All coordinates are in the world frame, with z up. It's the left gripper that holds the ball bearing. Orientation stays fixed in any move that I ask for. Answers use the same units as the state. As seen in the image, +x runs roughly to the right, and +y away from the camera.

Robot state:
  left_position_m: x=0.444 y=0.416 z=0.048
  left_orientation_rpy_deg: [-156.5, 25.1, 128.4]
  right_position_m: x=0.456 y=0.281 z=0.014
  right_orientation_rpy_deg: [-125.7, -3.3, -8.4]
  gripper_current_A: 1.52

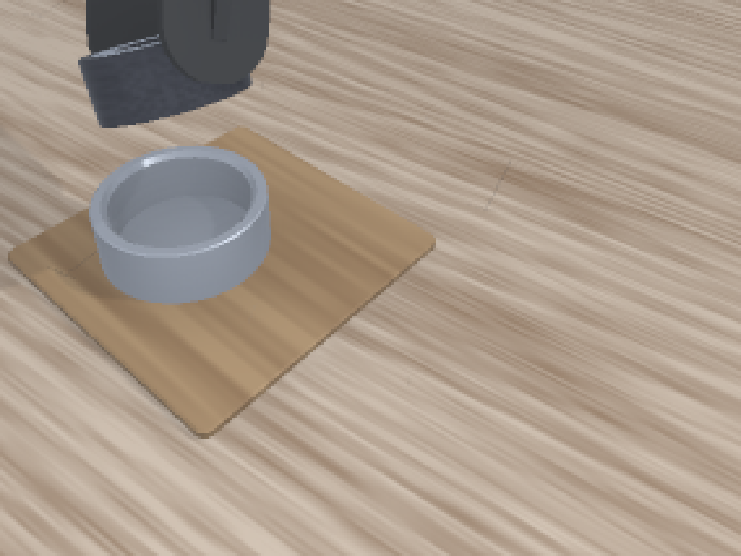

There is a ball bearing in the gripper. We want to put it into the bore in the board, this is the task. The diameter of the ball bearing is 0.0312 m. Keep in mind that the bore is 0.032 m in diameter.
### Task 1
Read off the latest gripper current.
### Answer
1.52 A
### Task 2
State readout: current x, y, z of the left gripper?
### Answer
x=0.444 y=0.416 z=0.048
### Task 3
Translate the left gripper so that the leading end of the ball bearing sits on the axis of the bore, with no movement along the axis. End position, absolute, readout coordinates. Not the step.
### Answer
x=0.441 y=0.421 z=0.048
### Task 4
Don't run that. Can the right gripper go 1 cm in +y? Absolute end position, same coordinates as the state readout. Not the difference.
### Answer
x=0.456 y=0.291 z=0.014
